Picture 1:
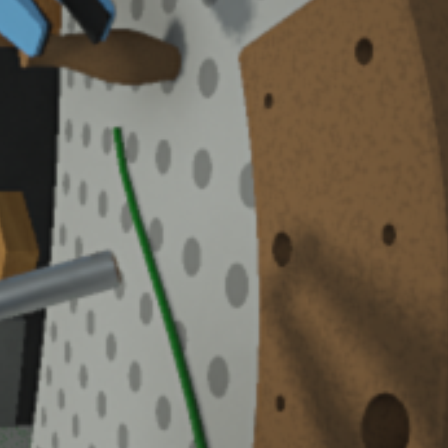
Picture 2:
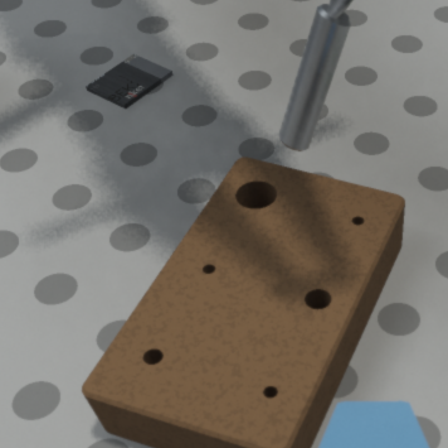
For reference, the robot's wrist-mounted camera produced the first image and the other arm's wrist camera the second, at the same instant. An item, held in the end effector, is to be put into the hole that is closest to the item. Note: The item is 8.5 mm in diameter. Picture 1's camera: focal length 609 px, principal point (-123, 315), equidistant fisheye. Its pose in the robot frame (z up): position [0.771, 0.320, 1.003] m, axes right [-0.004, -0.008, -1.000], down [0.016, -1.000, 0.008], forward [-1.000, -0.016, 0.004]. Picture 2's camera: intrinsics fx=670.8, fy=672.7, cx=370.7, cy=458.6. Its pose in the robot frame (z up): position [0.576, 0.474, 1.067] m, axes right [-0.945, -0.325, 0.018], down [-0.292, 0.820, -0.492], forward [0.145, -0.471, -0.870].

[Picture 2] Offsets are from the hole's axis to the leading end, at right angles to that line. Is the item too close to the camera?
No.
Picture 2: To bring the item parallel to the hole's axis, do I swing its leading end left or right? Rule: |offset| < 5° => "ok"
Right
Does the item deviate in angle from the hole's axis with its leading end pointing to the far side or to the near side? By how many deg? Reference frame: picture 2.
6.6° to the near side
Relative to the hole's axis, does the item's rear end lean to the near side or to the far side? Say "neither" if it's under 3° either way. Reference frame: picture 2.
Far side
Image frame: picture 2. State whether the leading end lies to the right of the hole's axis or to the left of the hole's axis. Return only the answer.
Left
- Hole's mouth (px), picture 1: (281, 249)
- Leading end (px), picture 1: (117, 267)
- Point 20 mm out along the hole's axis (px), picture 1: (219, 246)
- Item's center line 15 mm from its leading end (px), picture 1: (51, 285)
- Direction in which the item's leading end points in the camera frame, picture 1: [0.92, -0.26, -0.30]
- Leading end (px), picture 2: (293, 143)
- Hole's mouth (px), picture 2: (318, 299)
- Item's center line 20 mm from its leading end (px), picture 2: (317, 68)
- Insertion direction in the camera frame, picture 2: [-0.02, 0.49, 0.87]
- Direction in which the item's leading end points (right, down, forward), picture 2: [-0.38, 0.58, 0.72]
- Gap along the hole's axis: 50.9 mm
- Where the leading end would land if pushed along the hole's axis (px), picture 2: (305, 281)
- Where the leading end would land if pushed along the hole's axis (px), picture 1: (298, 271)
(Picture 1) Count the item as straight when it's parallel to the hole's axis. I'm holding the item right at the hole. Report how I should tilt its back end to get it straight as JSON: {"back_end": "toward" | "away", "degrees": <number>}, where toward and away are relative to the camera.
{"back_end": "toward", "degrees": 16.5}
